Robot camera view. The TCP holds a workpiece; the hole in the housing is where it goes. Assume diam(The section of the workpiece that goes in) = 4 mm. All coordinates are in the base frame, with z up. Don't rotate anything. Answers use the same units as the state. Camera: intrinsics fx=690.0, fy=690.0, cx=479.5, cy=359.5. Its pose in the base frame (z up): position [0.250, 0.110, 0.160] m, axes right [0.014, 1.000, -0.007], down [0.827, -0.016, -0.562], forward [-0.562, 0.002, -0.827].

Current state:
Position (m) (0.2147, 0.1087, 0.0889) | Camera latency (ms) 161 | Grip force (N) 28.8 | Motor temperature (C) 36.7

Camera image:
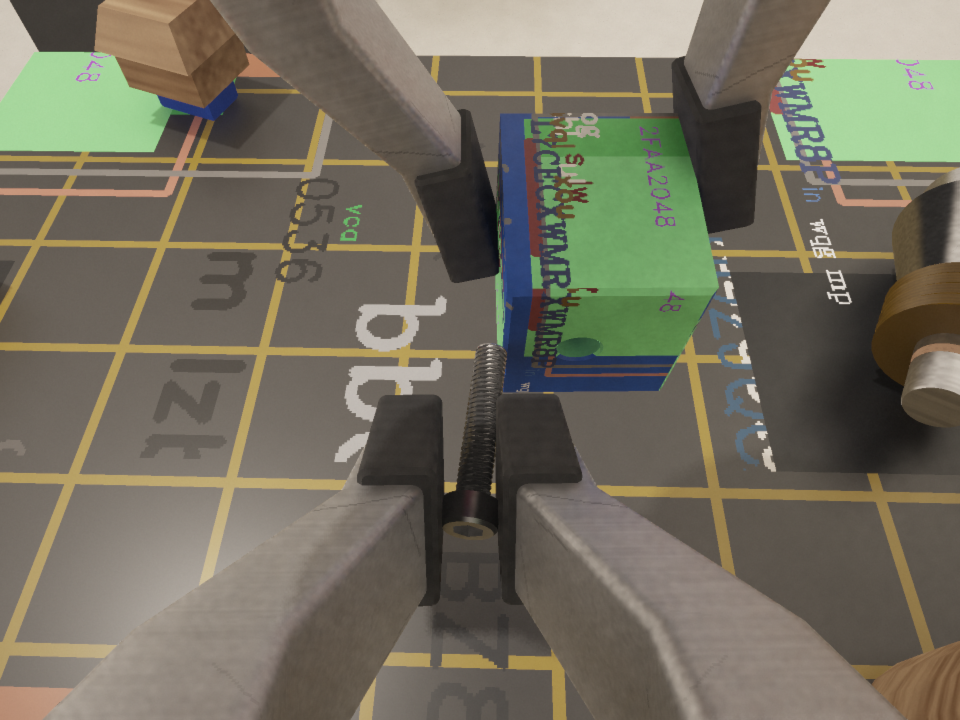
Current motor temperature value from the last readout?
36.7 C
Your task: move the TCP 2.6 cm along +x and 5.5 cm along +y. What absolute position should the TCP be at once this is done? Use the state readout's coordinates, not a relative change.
(0.2407, 0.1637, 0.0889)
